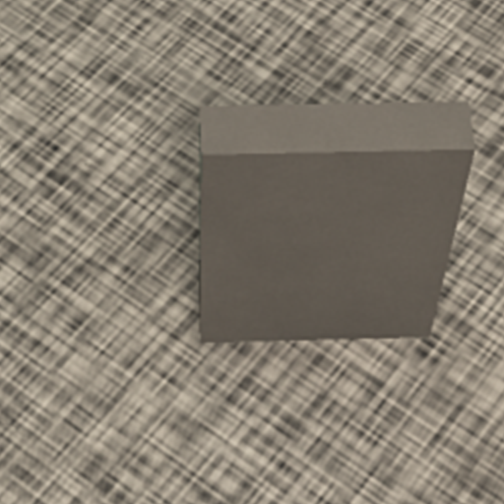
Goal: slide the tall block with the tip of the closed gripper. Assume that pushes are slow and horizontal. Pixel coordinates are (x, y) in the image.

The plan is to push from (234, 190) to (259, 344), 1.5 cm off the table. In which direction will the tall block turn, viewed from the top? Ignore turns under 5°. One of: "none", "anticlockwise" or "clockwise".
anticlockwise

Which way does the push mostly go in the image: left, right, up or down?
down
